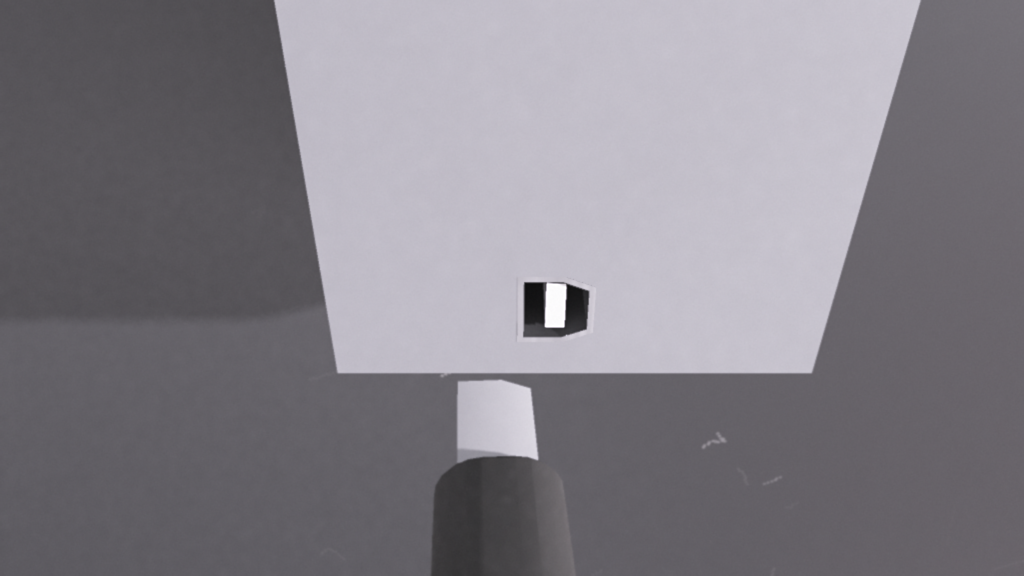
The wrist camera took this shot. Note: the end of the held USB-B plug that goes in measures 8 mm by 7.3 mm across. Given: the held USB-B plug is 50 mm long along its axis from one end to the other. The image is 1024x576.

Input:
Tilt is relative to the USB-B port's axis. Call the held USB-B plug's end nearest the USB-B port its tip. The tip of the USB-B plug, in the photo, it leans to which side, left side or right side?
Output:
left
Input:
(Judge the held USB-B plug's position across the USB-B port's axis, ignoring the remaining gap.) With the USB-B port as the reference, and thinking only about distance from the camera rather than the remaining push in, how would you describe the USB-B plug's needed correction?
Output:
Closer to the camera
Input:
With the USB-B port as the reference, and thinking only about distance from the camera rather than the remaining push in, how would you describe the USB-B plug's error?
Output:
Further from the camera than the target
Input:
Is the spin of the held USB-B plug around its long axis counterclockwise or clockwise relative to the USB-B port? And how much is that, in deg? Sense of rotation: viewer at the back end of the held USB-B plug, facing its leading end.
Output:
0.0°
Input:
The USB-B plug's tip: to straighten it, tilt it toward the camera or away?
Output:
Toward, by 5.0°.
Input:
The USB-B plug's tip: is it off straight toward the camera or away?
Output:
Away, by 5.0°.
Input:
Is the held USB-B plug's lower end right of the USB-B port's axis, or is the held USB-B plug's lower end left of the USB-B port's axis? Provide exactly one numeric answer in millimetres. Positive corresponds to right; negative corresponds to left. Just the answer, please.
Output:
-6.9
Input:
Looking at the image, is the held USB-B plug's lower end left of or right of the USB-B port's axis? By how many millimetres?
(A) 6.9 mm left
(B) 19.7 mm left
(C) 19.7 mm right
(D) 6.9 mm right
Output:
A
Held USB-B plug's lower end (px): [494, 409]
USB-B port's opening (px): [555, 310]
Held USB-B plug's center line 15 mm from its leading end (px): [500, 520]
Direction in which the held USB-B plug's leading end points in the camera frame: [-0.05, -0.53, 0.85]
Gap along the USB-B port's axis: 15.0 mm
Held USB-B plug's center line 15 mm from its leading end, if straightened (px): [491, 530]
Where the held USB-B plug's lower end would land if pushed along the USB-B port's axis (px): [496, 317]
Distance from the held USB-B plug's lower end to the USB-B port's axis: 7.0 mm
